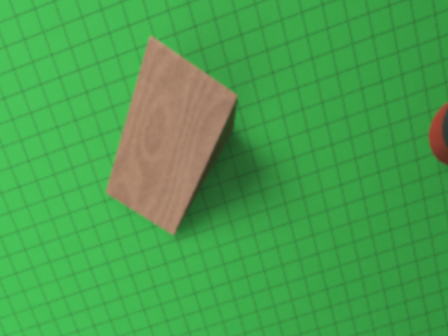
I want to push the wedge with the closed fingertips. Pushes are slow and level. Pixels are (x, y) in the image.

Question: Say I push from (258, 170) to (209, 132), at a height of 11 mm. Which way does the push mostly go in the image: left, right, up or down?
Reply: left

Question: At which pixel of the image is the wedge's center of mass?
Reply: (175, 137)

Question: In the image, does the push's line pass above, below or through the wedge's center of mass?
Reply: Above it

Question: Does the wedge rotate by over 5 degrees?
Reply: Yes
